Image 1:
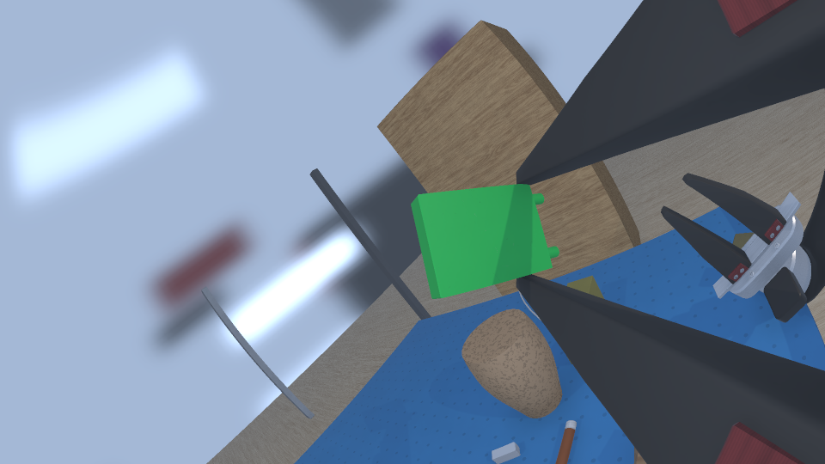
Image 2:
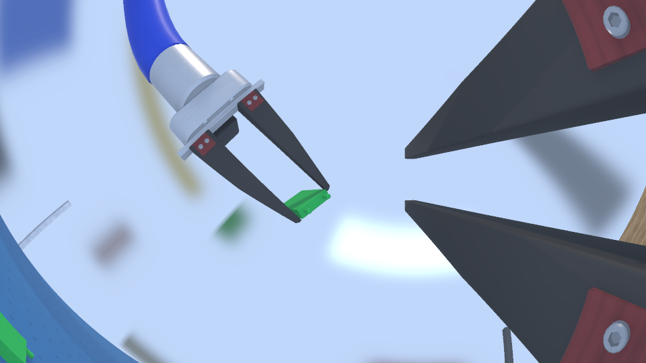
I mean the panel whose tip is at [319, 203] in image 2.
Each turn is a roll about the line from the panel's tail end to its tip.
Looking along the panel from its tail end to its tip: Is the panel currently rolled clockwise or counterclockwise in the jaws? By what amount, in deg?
14.5° counterclockwise

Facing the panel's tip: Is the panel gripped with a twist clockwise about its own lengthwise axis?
Yes

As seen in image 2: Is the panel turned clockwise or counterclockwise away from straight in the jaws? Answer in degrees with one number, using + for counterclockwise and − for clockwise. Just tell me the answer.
-14.5
